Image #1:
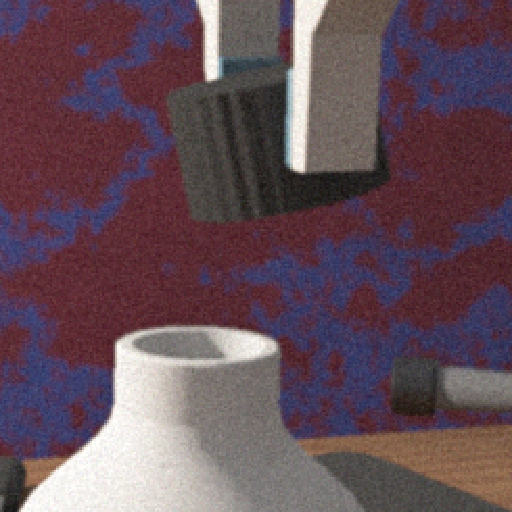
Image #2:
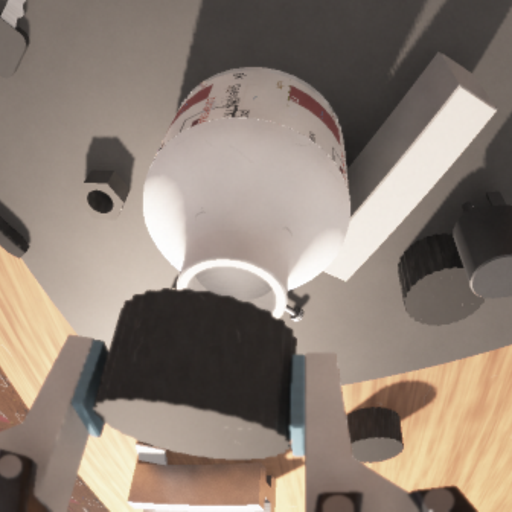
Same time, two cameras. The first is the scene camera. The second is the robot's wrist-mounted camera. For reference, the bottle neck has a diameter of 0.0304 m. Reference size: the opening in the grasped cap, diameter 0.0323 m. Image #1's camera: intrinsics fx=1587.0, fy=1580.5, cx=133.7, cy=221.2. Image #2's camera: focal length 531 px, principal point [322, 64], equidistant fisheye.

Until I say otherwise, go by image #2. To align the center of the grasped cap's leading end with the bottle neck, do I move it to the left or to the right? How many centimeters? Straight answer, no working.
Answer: 0.4 cm right

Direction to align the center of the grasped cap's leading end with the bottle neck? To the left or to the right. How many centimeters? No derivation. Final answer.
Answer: 0.4 cm right

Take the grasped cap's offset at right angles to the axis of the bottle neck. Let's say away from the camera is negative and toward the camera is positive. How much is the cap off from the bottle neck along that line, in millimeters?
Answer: +17 mm

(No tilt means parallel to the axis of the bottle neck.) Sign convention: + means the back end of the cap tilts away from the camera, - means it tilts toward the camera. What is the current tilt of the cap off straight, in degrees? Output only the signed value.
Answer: +12.6

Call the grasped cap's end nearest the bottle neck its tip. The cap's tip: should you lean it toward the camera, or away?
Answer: away
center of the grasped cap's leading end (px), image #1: [290, 195]
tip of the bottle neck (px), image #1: [198, 344]
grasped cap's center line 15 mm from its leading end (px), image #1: [275, 118]
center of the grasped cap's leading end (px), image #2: [207, 334]
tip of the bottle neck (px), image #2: [231, 298]
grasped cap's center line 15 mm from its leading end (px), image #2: [196, 398]
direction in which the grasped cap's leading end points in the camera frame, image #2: [0.03, -0.56, 0.83]
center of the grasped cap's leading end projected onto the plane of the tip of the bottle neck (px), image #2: [223, 251]
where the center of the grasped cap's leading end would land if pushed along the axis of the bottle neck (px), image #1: [286, 339]

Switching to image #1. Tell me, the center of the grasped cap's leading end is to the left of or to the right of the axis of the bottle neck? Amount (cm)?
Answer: 1.7 cm right
